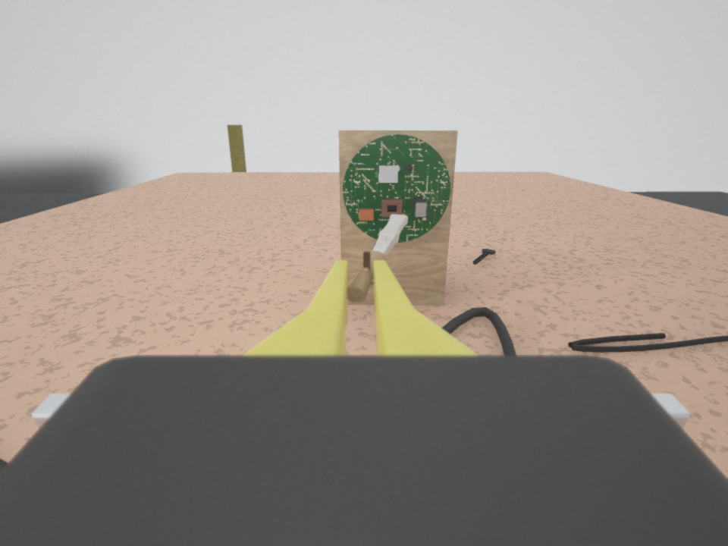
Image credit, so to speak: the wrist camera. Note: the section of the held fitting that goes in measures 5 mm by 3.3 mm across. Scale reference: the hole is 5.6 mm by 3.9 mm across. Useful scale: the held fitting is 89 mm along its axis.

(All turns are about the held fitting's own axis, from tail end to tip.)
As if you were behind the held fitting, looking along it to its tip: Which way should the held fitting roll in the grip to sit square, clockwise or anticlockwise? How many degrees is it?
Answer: 0°
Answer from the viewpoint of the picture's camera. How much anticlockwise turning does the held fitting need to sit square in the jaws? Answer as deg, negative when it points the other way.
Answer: 0
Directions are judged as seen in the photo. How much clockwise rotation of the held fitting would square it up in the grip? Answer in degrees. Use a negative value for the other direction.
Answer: 0
